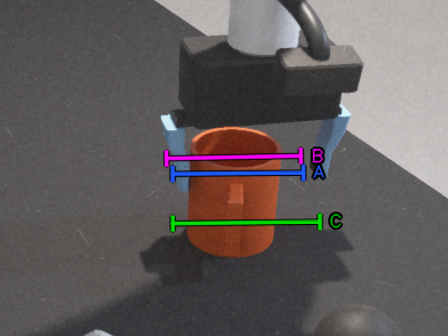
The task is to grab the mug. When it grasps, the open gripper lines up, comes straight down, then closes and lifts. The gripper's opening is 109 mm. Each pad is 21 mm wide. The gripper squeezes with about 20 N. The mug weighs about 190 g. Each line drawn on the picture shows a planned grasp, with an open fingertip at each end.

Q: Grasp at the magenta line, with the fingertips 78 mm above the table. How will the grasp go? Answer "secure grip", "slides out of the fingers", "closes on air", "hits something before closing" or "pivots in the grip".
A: secure grip
